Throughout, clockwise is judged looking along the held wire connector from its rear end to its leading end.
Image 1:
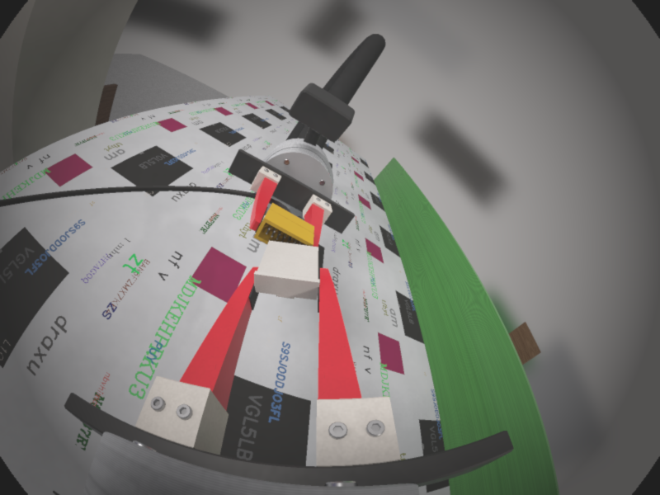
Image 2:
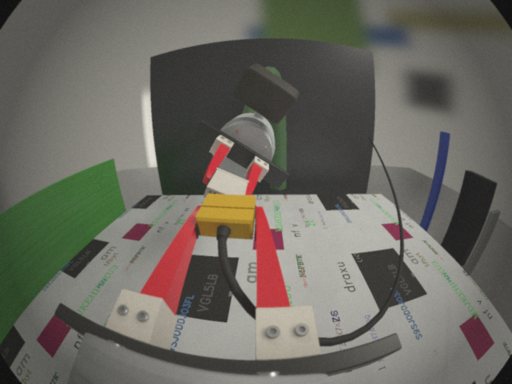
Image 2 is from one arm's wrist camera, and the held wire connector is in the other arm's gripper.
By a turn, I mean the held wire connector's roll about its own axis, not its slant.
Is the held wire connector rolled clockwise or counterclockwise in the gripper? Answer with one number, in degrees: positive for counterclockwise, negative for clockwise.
-8.2
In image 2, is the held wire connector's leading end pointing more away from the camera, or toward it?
Toward
